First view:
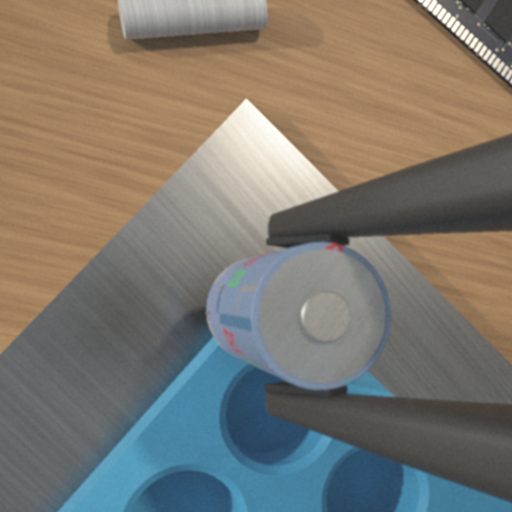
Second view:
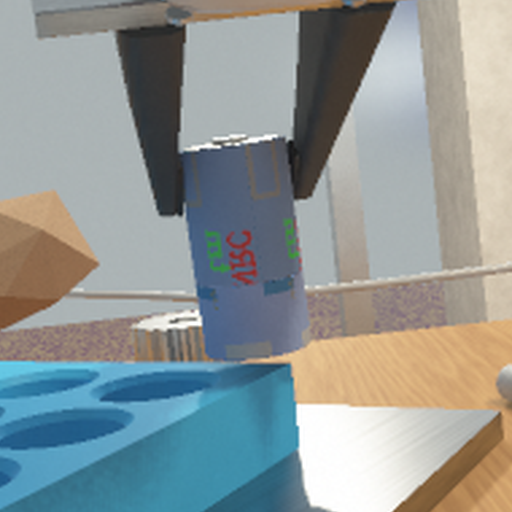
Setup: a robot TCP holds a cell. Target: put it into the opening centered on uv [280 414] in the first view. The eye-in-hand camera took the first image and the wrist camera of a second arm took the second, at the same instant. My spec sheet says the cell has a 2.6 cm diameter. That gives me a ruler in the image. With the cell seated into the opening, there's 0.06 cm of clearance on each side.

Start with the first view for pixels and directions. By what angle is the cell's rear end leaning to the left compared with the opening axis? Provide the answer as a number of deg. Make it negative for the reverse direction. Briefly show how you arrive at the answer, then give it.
Tip at x=258, y=309
50 mm back along its center line: x=324, y=316
If it were straight, that would be at x=314, y=307
The difference has a component of 10.4 px to the right
At about 5.5 px/mm, that's 10.4 / 5.5 = 1.9 mm
Its rear end leans asin(1.9 / 50) = 2° that way, so its tip points to the left
So: -2
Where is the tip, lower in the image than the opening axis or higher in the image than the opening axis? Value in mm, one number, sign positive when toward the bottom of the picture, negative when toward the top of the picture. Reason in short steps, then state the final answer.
Tip at x=258, y=309, opening at x=280, y=414
Gap along the axis ≈ 4.1 mm
Pushed straight in, it lands at x=255, y=309
Its miss has a component of 105.5 px toward the top of the picture
Scale that way ≈ 3.91 px/mm
Offset = 105.5 / 3.91 = 27.0 mm
So: -27.0
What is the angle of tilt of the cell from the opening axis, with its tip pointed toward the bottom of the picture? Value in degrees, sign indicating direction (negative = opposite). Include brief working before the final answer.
Tip at x=258, y=309
50 mm back along its center line: x=324, y=316
If it were straight, that would be at x=314, y=307
The difference has a component of 8.8 px toward the bottom of the picture
At about 5.73 px/mm, that's 8.8 / 5.73 = 1.5 mm
Its rear end leans asin(1.5 / 50) = 2° that way, so its tip points toward the top of the picture
So: -2
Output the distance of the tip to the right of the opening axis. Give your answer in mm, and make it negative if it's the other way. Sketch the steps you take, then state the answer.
Tip at x=258, y=309, opening at x=280, y=414
Gap along the axis ≈ 4.1 mm
Pushed straight in, it lands at x=255, y=309
Its miss has a component of 24.2 px to the left
Scale that way ≈ 3.84 px/mm
Offset = 24.2 / 3.84 = 6.3 mm
So: -6.3
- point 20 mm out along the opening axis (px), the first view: x=299, y=427
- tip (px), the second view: x=258, y=347
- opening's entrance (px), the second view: x=155, y=385
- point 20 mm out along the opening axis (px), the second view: x=144, y=301
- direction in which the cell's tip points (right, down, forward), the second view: [0.14, 0.98, 0.14]
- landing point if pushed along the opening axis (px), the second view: x=260, y=363
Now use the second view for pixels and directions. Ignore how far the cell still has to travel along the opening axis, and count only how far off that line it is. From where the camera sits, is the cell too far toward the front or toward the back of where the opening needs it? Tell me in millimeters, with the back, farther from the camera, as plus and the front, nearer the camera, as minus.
+10.6 mm
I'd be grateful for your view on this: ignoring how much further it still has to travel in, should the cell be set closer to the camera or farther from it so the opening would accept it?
closer
